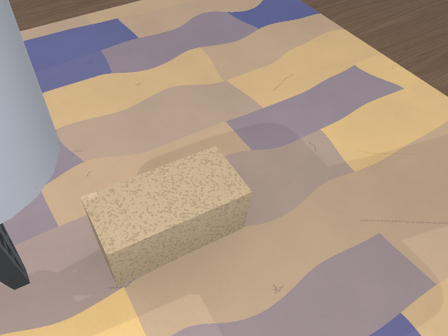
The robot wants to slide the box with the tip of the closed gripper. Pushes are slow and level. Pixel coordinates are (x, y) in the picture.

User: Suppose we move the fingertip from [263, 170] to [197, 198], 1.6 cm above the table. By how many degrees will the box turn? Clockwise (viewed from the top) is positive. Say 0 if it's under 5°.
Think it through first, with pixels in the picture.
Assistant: In the picture, it goes mostly left.
The center of mass is at [168, 213].
The push's line passes through the center of mass.
Pushing left, through the center of mass, slides it with almost no turn.
Answer: 0
